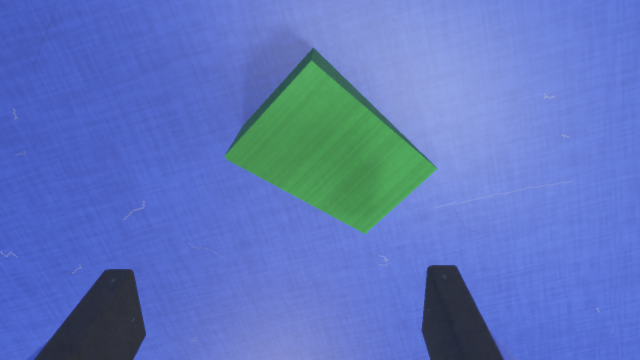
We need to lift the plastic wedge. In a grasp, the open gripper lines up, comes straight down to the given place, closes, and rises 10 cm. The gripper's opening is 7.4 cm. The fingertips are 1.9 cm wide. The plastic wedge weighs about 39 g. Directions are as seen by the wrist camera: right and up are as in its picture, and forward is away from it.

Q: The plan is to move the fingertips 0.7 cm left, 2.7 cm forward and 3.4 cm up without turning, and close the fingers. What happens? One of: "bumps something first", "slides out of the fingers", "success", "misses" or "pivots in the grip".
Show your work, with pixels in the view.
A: Open fingertips: (153, 176) and (384, 173)
Their height above the table: 2.2 cm
Way in: clear.
The fingers overlap it by 1.2 cm from their tips.
They meet a corner or a slope.
That's too steep for friction to hold.
Answer: slides out of the fingers

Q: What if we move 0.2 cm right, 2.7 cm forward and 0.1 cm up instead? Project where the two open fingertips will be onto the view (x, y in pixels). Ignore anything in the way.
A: (180, 277) and (409, 274)
